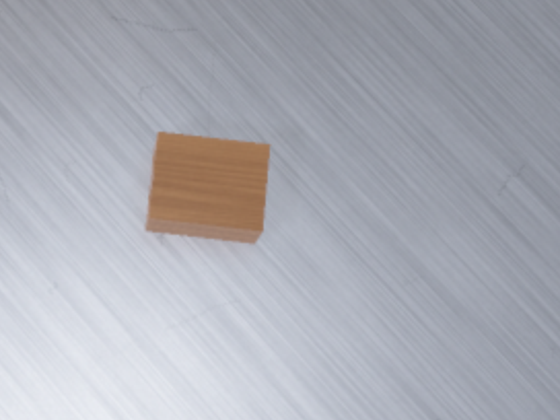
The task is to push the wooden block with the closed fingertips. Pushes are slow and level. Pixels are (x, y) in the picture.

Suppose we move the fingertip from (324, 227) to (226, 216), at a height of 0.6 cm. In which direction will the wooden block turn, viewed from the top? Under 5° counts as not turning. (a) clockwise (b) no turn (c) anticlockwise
a
